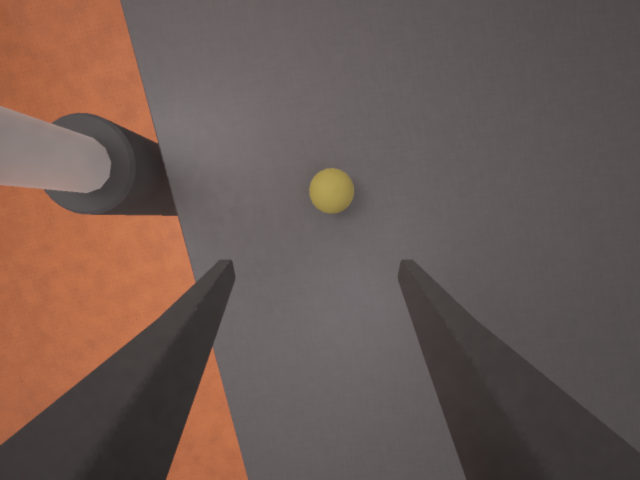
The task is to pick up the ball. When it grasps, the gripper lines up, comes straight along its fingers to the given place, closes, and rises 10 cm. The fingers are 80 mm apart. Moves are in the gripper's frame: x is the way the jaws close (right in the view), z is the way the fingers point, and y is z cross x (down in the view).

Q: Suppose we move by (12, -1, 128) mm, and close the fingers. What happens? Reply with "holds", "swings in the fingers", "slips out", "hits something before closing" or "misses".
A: holds

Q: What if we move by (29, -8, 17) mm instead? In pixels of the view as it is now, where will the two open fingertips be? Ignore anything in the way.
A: (295, 237) and (447, 237)

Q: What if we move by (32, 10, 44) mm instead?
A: (305, 241) and (427, 241)

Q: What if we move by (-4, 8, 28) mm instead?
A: (242, 251) and (377, 251)

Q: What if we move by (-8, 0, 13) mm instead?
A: (226, 254) and (378, 254)
